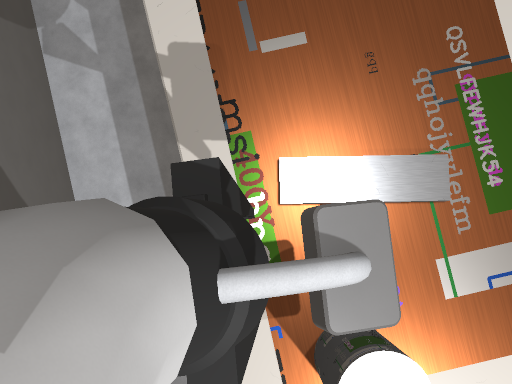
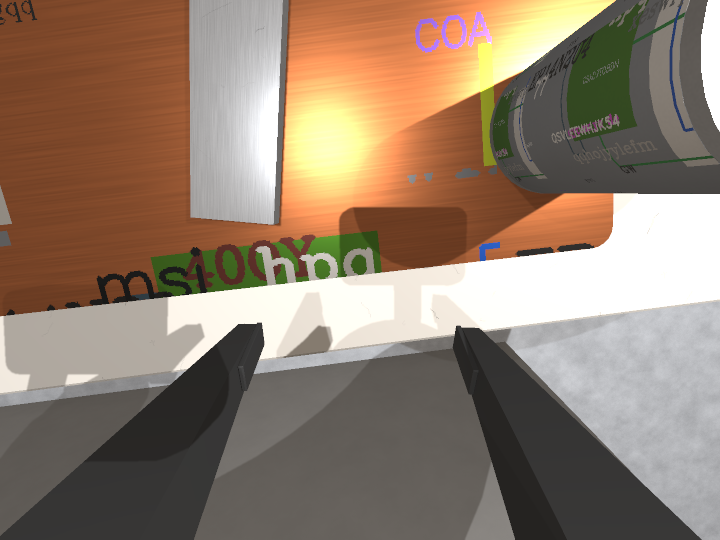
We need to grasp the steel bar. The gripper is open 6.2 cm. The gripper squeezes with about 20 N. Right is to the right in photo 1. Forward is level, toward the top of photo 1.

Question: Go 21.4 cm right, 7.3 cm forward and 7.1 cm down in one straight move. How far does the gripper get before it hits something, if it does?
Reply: All the way
